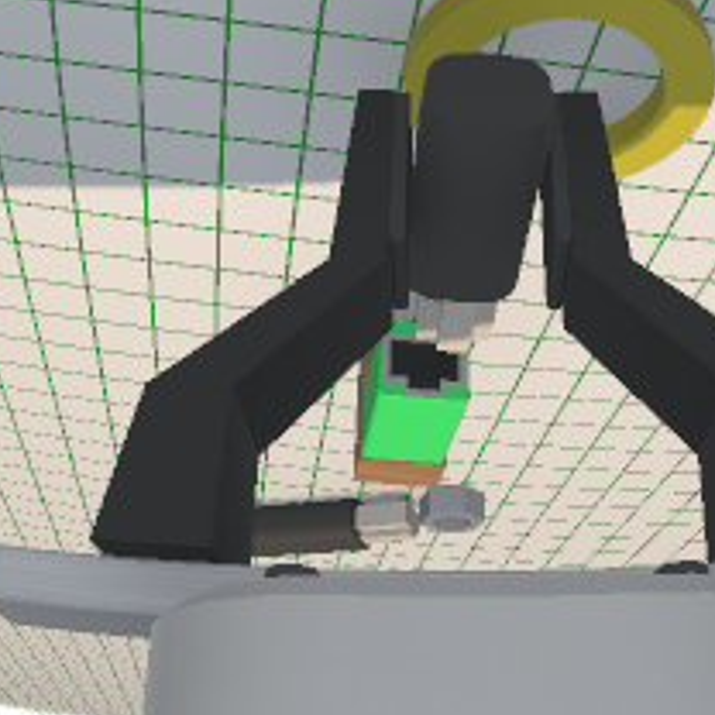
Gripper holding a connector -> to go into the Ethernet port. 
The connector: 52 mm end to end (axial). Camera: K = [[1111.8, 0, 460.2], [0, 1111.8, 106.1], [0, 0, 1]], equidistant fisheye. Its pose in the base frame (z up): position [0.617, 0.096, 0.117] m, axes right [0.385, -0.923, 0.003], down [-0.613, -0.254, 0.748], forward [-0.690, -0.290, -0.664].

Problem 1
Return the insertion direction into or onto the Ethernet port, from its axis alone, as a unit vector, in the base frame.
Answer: [-0.98, -0.22, 0.00]
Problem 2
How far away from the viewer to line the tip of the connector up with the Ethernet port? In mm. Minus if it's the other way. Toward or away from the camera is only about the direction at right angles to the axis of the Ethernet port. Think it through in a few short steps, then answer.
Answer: Tip at (452, 322), Ethernet port at (424, 360)
Gap along the axis ≈ 21.9 mm
Pushed straight in, it lands at (430, 385)
Its miss has a component of 21.9 px toward the viewer
Scale that way ≈ 4.98 px/mm
Offset = 21.9 / 4.98 = 4.4 mm
=> 4.4
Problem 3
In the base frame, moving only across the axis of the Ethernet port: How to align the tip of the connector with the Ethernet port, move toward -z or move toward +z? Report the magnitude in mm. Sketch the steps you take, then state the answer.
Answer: Move to the right ≈ -2.3 mm, along [0.21, -0.94, 0.27]
Move away from the viewer ≈ 4.4 mm, along [0.06, -0.26, -0.96]
z: -2.3 × 0.27 + 4.4 × -0.96 = -4.8 mm
=> -z, 4.8 mm
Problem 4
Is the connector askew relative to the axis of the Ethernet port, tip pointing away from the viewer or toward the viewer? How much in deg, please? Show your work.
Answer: If it were straight, the connector would be seen about 32° from end-on
It's seen about 33° from end-on
Its back end leans 33 - 32 = 1° away from the viewer, so its tip points toward the viewer
=> Toward, 1°
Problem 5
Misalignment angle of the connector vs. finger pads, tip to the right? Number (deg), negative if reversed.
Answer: -5
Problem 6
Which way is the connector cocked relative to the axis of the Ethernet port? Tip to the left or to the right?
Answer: Right
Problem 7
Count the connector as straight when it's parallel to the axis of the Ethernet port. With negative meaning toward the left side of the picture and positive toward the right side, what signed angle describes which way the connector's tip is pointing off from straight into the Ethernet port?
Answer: +5°
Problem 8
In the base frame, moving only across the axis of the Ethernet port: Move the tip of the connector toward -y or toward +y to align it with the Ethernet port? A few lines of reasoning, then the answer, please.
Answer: Move to the right ≈ -2.3 mm, along [0.21, -0.94, 0.27]
Move away from the viewer ≈ 4.4 mm, along [0.06, -0.26, -0.96]
y: -2.3 × -0.94 + 4.4 × -0.26 = 1.0 mm
=> +y
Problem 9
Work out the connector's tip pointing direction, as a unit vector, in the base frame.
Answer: [-0.95, -0.30, 0.05]
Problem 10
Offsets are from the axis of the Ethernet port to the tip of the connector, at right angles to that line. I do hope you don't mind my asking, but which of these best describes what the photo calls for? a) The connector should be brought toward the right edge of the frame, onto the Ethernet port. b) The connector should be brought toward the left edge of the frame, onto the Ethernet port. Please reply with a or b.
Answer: b
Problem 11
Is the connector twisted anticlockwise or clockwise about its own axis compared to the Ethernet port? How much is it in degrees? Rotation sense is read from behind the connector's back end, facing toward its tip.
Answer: 0°
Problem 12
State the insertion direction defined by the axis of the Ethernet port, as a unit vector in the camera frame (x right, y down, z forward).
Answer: [-0.18, 0.65, 0.74]
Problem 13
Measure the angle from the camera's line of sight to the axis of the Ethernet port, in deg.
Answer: 30°
